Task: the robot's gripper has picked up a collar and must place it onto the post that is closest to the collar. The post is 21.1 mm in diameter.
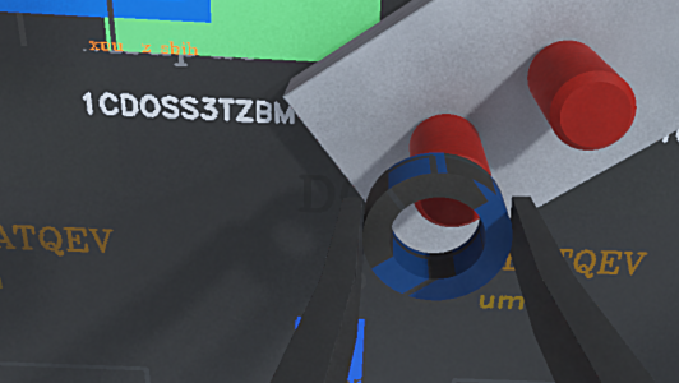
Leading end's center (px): (434, 214)
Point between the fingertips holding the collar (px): (436, 223)
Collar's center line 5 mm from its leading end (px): (436, 227)
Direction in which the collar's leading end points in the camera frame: [-0.01, -0.32, 0.95]
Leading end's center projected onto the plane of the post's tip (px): (432, 196)
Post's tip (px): (454, 196)

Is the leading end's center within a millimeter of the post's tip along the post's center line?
No
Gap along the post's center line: 7.8 mm
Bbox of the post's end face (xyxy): [420, 166, 487, 225]
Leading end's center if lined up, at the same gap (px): (457, 214)
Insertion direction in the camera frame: [-0.01, -0.32, 0.95]
